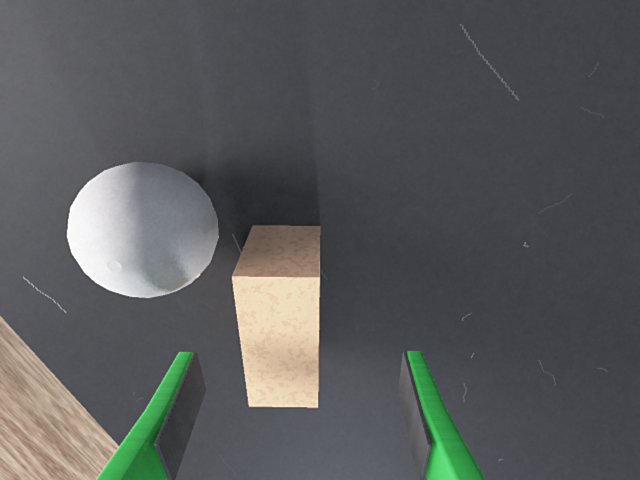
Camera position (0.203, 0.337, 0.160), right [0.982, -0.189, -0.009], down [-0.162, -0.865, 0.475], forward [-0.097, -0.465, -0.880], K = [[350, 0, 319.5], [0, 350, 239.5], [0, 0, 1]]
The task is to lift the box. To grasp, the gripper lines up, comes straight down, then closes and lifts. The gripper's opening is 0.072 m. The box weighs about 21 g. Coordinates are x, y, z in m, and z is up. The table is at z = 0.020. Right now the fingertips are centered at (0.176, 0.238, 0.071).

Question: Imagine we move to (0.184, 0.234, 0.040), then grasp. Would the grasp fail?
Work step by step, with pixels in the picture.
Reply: Open fingertips: (244, 319) and (405, 318)
Their height above the table: 0.020 m
Way in: clear.
The fingers overlap it by 0.021 m from their tips.
Width at the pads: 0.029 m
Once gripped, the pads press on it head-on.
Weight: about 21 g
Center of mass: (285, 315), 0.003 m horizontally from the middle of where it's gripped
The pads can hold that.
Answer: No.

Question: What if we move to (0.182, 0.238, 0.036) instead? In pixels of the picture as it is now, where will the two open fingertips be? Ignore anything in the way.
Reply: (239, 307) and (399, 306)

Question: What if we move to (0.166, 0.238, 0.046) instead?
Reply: (198, 327) and (366, 326)

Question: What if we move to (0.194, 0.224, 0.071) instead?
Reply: (259, 391) and (451, 391)
